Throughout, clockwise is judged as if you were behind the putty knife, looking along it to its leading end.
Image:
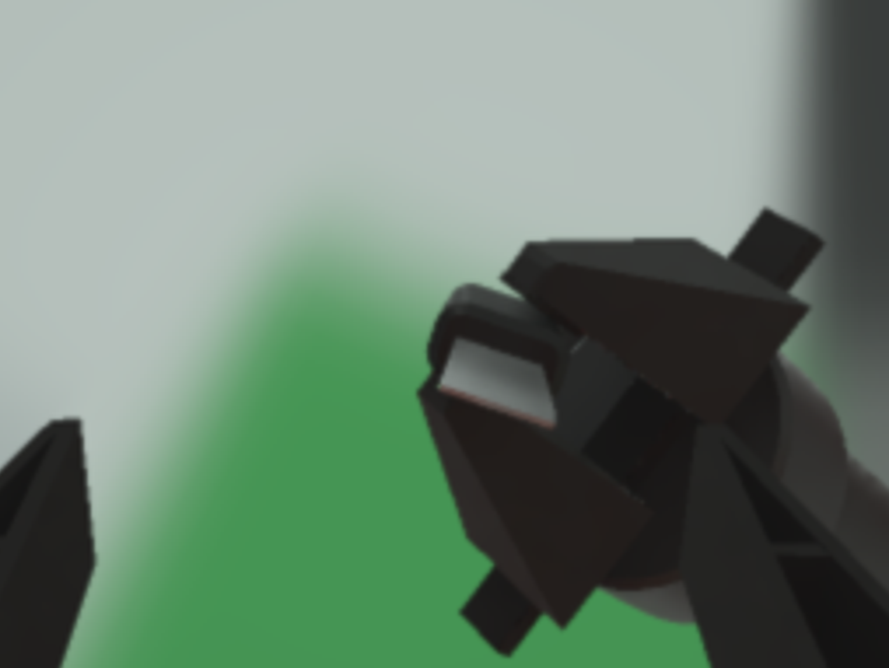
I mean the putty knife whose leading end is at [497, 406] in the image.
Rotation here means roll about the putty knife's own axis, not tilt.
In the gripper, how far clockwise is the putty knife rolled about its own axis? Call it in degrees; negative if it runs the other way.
17

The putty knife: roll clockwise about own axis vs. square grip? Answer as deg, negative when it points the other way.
17
